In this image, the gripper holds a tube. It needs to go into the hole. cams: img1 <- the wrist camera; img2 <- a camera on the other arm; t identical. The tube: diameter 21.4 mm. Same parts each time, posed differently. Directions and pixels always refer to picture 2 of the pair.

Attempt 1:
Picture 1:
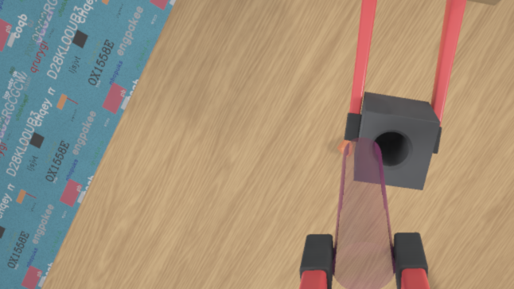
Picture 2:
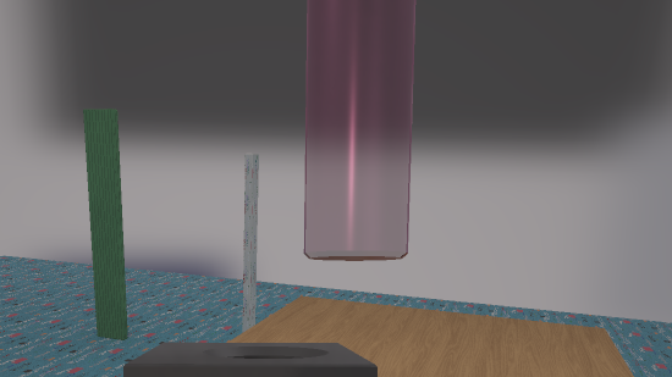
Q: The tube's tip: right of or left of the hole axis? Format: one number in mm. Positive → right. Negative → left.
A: 18.6

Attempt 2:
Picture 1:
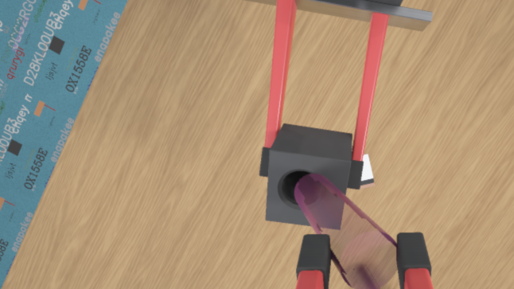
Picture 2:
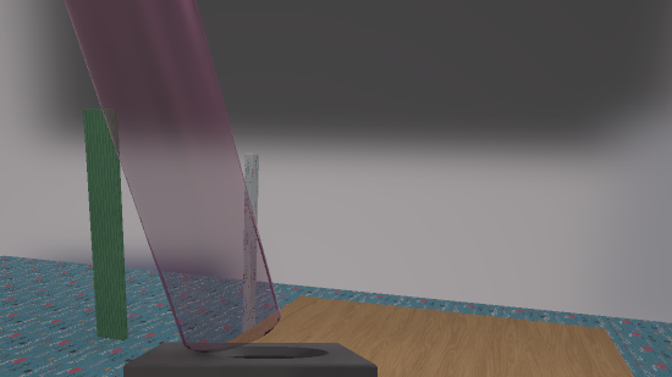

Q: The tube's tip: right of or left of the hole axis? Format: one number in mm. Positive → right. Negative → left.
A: -7.1
